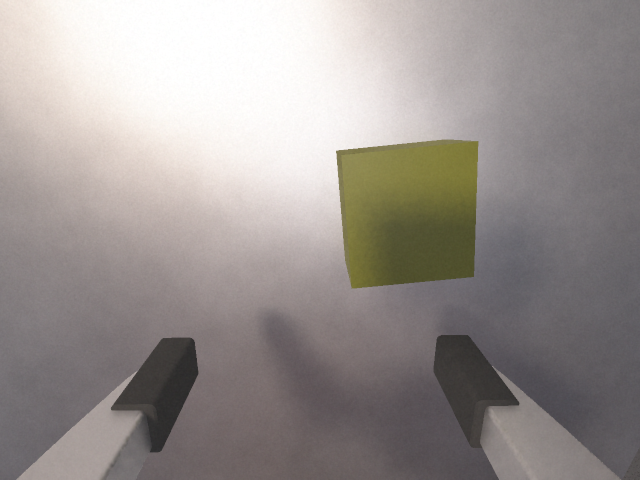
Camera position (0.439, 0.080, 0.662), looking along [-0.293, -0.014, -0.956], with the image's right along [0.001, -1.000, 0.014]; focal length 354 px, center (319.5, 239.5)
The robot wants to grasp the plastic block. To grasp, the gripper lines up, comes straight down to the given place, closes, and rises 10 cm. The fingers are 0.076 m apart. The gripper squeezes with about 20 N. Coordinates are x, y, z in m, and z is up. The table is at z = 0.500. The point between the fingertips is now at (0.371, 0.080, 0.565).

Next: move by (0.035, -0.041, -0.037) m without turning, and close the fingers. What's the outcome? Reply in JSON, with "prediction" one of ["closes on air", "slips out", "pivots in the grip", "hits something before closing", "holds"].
{"prediction": "holds"}

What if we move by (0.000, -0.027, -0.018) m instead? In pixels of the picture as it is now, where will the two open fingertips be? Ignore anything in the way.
(285, 326) and (491, 324)

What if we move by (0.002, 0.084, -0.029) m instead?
(7, 308) and (201, 307)
